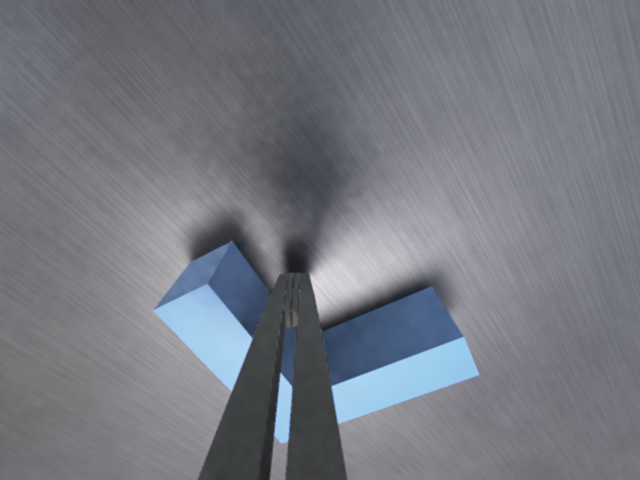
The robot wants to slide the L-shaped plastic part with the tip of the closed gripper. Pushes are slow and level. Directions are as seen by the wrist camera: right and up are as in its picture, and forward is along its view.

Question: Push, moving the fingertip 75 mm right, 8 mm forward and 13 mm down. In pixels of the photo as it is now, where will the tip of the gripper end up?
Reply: (462, 307)

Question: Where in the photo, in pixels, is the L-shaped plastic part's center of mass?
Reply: (313, 349)

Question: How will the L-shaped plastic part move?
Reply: It slides, and turns clockwise by about 10° (seen from above).
